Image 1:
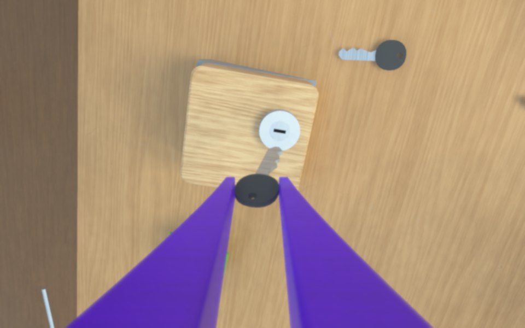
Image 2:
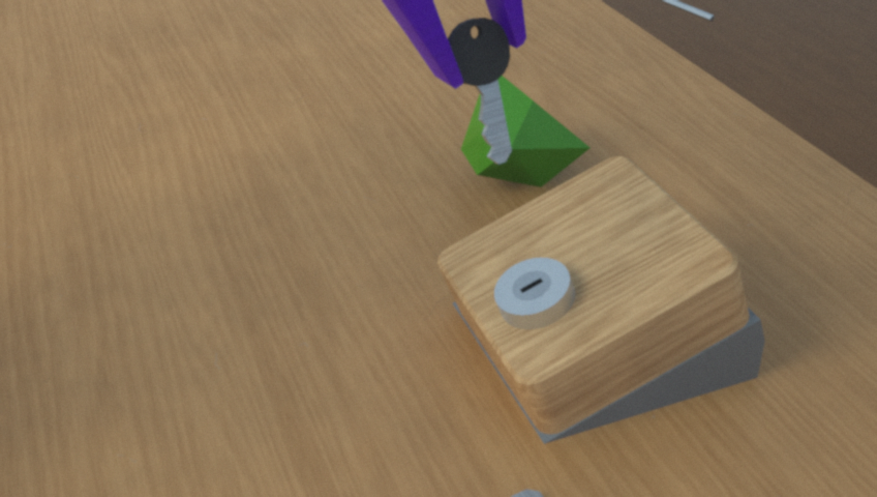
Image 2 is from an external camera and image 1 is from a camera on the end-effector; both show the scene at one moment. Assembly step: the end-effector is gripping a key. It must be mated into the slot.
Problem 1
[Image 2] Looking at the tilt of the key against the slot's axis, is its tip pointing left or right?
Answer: left
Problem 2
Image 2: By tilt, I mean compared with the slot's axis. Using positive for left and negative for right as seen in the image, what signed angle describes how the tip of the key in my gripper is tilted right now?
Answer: 10°
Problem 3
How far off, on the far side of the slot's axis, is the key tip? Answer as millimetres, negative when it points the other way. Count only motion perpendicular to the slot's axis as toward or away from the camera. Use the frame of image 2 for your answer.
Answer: -3.1
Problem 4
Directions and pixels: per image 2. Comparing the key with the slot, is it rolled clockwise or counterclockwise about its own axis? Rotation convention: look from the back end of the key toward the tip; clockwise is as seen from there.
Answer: counterclockwise
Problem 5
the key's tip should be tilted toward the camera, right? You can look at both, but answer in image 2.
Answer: no
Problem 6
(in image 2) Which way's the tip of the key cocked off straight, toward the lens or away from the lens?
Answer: Toward
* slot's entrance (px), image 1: (279, 131)
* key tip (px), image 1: (277, 148)
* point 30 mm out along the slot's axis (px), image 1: (281, 143)
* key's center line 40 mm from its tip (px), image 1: (253, 196)
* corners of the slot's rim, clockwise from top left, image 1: (273, 128), (286, 130), (285, 133), (273, 131)
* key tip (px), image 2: (500, 162)
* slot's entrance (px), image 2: (531, 285)
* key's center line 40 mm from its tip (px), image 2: (475, 36)
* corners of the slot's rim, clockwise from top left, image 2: (519, 289), (540, 277), (543, 281), (522, 293)
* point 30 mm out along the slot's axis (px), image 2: (507, 224)
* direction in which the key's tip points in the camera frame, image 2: [0.21, 0.93, 0.29]
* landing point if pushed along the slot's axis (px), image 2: (547, 285)
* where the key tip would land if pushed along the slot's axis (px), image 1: (274, 124)
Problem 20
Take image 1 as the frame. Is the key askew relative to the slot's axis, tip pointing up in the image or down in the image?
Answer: up
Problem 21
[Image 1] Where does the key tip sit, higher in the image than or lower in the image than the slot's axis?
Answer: higher
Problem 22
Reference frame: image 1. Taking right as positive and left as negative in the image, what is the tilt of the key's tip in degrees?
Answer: 17°
